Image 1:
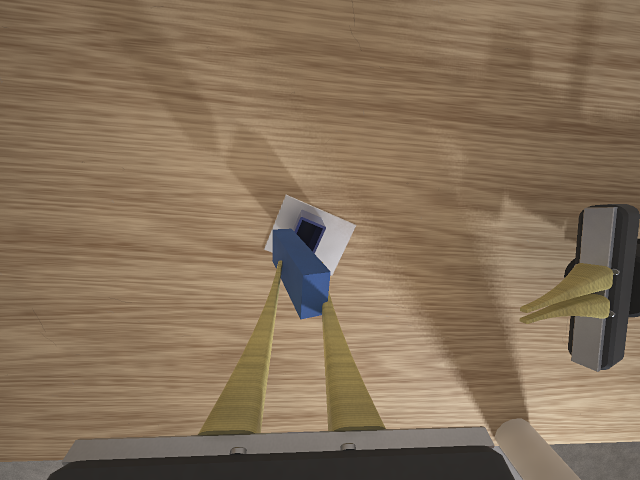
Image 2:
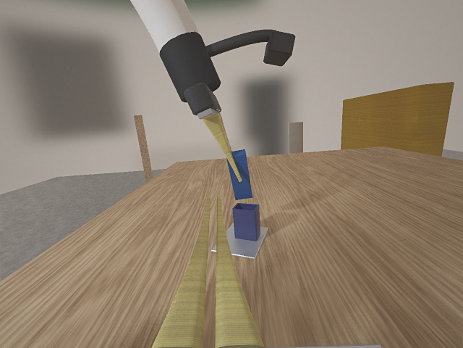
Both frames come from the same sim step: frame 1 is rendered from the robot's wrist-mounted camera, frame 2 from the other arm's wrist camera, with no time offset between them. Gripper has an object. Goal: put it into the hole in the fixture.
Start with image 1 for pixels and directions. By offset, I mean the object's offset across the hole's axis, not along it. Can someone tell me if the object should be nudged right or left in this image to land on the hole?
It should be nudged right.

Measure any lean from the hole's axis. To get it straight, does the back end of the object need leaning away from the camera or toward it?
Toward the camera

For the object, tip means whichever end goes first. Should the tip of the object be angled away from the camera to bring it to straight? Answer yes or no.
yes

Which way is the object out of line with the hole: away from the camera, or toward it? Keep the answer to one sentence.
It is out of line away from the camera.

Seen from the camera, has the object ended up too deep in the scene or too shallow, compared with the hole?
Too deep

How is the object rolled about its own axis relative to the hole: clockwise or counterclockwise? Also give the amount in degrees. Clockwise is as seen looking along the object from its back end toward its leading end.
counterclockwise, 21°

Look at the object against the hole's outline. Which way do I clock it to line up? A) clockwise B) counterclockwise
A

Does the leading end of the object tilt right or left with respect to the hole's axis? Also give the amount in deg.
left, 19°

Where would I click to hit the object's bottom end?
[281, 244]

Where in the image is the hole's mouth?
[305, 240]

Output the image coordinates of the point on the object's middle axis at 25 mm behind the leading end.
[289, 256]

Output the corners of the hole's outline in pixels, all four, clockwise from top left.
[302, 219], [323, 228], [308, 260], [288, 252]

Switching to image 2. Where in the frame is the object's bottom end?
[243, 195]

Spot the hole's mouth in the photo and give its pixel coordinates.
[245, 206]

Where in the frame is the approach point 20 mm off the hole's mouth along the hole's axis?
[245, 194]

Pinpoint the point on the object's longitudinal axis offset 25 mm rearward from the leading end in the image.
[241, 183]

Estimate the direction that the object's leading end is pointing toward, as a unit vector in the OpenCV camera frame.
[0.17, 0.82, 0.54]

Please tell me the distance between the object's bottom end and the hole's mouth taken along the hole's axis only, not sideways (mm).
10.1 mm

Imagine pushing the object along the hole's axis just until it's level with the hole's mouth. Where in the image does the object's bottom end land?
[244, 201]

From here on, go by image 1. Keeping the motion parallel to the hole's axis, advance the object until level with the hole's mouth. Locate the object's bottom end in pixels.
[282, 241]

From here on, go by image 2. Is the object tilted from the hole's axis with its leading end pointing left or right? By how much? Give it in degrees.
right, 5°

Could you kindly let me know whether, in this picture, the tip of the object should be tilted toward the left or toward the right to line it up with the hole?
The tip should be tilted toward the left.
